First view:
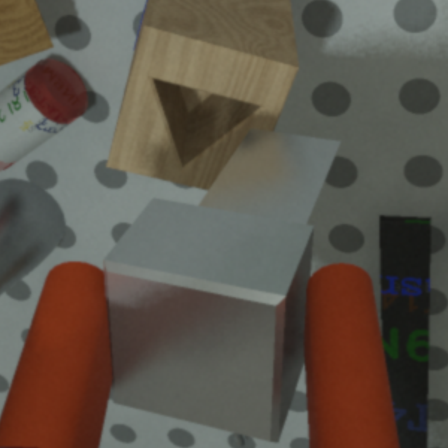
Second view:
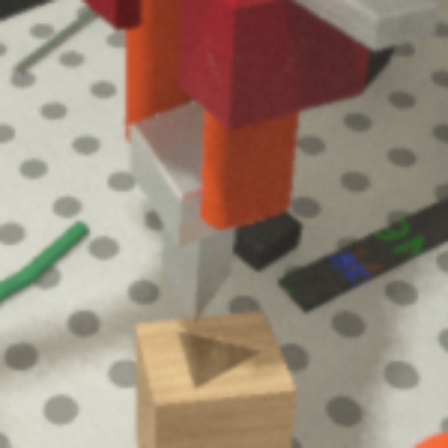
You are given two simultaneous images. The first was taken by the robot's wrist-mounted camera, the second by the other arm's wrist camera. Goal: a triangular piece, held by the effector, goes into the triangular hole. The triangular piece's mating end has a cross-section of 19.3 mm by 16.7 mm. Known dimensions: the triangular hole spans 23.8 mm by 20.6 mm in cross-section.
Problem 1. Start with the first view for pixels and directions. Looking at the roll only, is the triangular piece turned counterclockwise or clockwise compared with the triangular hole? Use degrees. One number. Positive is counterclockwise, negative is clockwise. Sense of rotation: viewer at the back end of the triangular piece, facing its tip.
17
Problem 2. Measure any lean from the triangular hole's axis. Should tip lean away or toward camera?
toward
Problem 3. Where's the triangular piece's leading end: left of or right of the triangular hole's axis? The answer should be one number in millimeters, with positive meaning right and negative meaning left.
20
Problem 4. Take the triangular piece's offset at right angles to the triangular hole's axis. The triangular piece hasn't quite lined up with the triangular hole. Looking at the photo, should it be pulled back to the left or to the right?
It should be pulled back to the left.
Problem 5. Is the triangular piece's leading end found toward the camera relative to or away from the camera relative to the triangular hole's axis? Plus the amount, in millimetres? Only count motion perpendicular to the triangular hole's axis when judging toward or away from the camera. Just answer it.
away, 6 mm
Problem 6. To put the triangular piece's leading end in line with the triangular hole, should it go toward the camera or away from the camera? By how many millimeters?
toward, 6 mm
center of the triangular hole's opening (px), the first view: (198, 120)
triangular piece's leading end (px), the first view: (294, 158)
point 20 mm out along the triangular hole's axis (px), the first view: (194, 178)
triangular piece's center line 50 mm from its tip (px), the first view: (219, 302)
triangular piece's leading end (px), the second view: (195, 289)
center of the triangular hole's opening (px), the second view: (212, 354)
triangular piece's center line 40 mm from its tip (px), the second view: (200, 201)
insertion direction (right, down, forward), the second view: [0.04, 0.83, 0.55]
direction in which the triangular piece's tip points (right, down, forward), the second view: [0.06, 0.61, 0.79]
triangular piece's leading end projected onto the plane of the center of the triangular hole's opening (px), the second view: (195, 306)
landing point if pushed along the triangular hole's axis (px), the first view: (292, 142)
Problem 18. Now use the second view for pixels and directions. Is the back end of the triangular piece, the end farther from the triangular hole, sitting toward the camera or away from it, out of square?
Toward the camera
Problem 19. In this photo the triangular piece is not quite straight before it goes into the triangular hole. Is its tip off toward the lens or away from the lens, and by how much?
Away from the lens, 19°
